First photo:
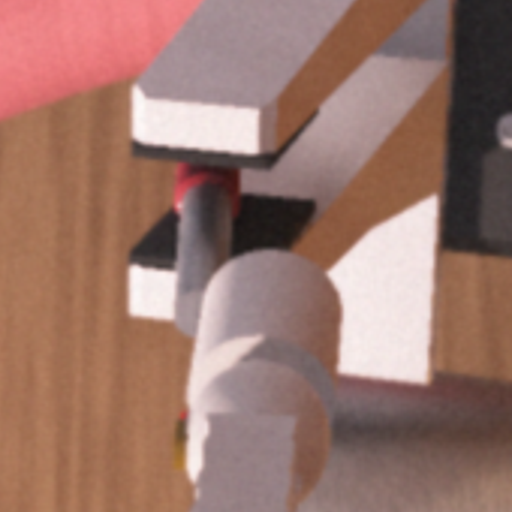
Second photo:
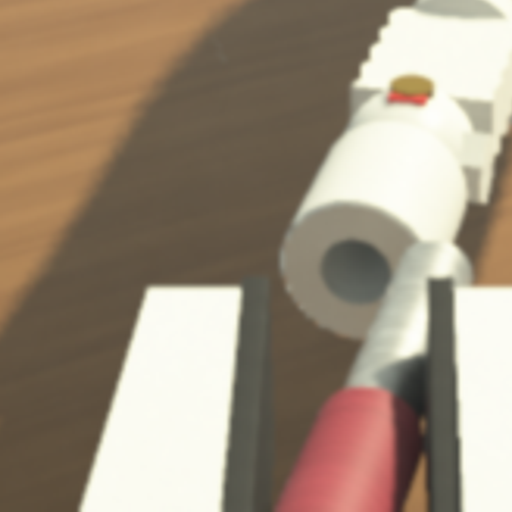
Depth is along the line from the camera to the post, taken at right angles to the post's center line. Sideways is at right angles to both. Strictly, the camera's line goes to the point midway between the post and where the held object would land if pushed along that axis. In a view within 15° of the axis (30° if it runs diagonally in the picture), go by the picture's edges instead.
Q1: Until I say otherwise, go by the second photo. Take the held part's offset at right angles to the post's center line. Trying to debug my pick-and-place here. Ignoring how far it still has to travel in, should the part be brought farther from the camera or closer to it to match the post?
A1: Closer
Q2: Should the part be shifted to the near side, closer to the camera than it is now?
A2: Yes
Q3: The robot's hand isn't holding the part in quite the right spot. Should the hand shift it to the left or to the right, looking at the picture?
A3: It should shift it to the right.
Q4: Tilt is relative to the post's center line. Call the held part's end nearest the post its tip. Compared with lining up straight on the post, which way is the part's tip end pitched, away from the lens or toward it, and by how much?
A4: Away from the lens, 4.1°
